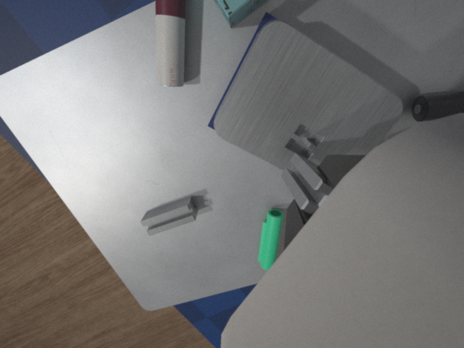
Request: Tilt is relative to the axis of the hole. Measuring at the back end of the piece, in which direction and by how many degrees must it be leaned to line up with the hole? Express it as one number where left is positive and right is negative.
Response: +2.4°

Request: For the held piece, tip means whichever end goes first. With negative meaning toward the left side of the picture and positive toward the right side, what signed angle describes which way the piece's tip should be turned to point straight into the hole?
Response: +2.4°

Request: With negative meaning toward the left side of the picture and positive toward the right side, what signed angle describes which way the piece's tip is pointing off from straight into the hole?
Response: -2.4°

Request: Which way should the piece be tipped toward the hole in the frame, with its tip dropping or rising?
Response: rising

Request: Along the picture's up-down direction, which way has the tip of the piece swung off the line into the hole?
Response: Downward

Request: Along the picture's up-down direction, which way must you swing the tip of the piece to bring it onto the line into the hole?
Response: Upward

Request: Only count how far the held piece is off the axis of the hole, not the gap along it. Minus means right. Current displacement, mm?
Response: 4.4 mm

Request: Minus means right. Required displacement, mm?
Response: -4.4 mm

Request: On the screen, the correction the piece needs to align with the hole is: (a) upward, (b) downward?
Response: (a) upward

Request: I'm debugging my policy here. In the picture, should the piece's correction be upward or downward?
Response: Upward
